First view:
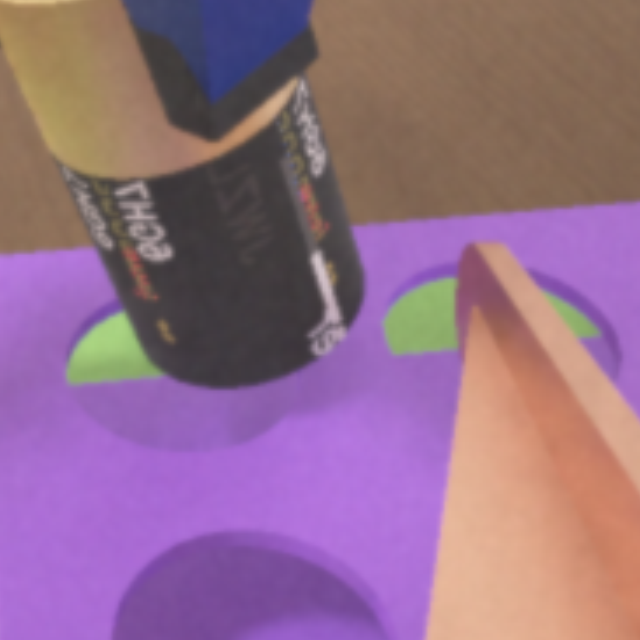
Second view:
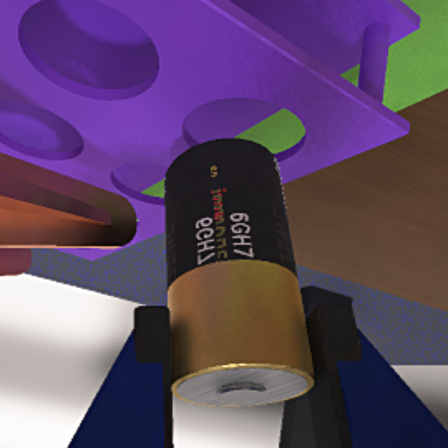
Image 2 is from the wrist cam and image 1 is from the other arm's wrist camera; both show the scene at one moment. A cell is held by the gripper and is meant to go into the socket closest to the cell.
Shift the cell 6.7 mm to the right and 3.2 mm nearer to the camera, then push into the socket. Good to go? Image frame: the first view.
No. That move goes the wrong way. Tilt the cell's back end 19° to the right and 3° further from the camera, pivoting on its tip. Move the cell 6.7 mm to the left and 3.2 mm nearer to the camera. Then guide it straight in.
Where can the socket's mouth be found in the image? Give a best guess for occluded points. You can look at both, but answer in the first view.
(183, 363)
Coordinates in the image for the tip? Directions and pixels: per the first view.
(249, 302)
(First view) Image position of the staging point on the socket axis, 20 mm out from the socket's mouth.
(191, 226)
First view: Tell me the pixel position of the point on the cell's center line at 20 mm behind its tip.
(198, 166)
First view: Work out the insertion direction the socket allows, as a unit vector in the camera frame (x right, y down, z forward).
[0.01, 0.77, 0.64]
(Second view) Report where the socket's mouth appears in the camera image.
(241, 136)
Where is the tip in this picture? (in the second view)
(220, 179)
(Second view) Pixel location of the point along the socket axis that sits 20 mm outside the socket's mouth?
(227, 221)
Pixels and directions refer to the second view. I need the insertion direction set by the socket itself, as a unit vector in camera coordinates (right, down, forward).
[0.19, -0.96, 0.18]
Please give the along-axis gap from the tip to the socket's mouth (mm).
7.3 mm
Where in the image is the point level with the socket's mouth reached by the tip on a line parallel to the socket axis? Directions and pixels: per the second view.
(225, 150)
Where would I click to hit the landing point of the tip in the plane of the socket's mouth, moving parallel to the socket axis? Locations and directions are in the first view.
(244, 349)
